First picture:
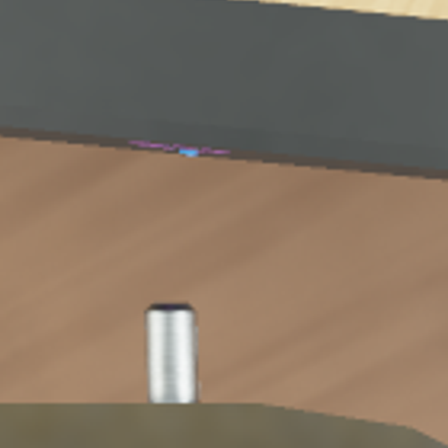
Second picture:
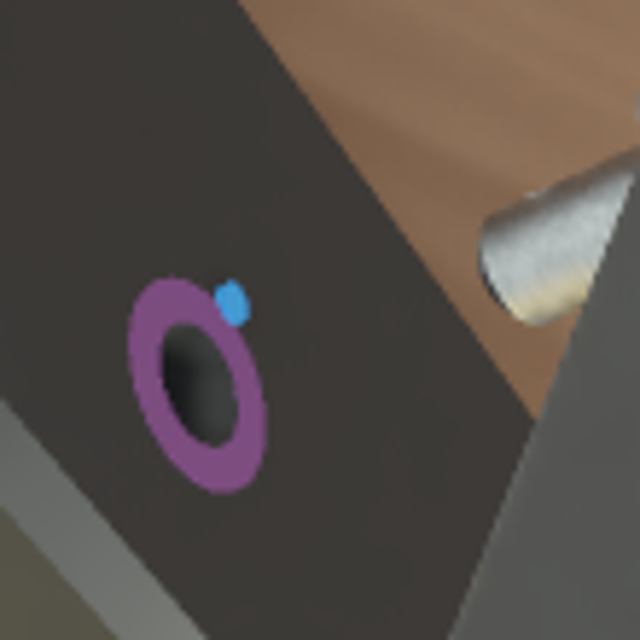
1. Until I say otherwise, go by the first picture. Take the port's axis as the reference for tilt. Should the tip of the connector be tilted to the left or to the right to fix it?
The tip should be tilted to the right.

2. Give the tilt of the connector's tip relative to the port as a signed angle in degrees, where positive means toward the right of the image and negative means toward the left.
-5°
